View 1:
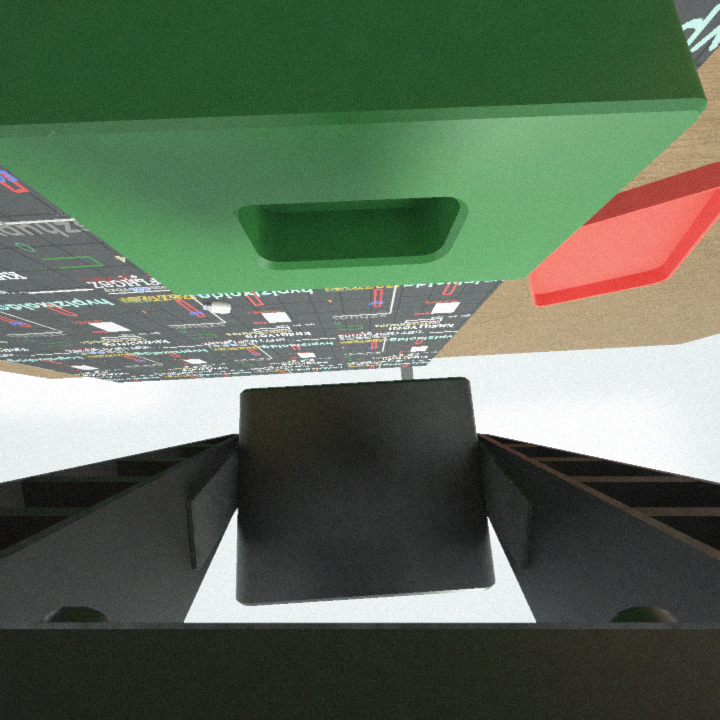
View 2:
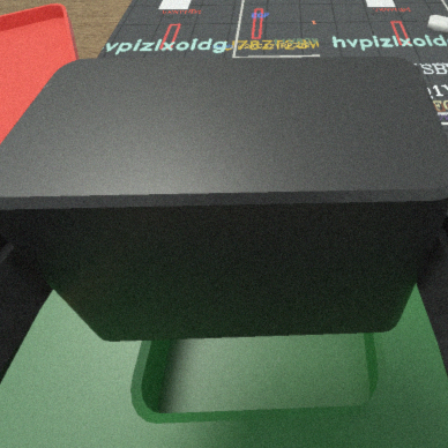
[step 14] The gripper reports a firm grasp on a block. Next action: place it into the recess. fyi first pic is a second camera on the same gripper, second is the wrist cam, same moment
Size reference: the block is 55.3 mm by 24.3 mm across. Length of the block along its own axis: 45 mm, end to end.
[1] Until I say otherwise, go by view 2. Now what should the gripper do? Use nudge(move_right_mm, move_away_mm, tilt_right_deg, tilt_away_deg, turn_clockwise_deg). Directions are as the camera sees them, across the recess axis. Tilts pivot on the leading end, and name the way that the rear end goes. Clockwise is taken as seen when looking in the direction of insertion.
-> nudge(-0.4, 1.2, 0, 0, 0)

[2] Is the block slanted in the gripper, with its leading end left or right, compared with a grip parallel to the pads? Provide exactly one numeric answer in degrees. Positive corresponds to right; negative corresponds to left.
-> 3
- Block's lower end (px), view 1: (355, 388)
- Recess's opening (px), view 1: (350, 239)
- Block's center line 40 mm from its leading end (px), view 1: (364, 553)
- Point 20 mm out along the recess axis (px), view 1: (353, 302)
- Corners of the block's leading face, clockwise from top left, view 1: (239, 388), (469, 376), (444, 388), (266, 398)
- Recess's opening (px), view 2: (263, 332)
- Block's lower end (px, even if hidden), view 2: (255, 263)
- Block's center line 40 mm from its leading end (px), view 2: (235, 135)
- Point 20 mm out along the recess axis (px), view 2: (259, 304)
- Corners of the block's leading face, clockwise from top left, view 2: (138, 211), (377, 206), (399, 327), (95, 337)
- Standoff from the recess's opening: 4.48 cm
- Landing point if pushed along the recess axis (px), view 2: (265, 337)
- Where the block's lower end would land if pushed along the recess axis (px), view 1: (348, 237)
